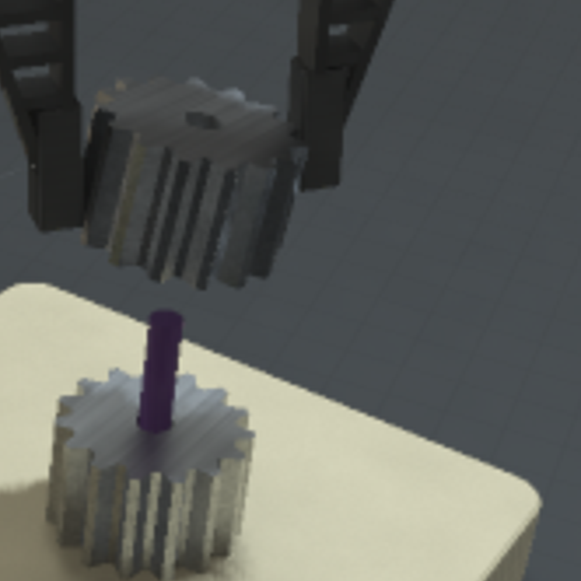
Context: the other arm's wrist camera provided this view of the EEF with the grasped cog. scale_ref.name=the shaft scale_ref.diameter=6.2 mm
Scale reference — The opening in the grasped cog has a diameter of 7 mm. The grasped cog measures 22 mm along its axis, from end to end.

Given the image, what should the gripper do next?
Tilt the grasped cog's top 6.8° left and 3.1° closer to the camera, pivoting on its leading end. Move the grasped cog 0.9 mm farther from the camera. Then slide it straight on.
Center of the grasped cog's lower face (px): (173, 236)
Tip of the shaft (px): (166, 318)
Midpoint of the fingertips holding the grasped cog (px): (186, 199)
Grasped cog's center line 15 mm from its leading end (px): (192, 159)
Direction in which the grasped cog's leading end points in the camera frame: [-0.20, 0.88, 0.43]
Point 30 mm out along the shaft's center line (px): (183, 169)
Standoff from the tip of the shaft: 17.3 mm
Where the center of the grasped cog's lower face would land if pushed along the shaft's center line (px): (163, 320)
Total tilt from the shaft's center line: 7.5°
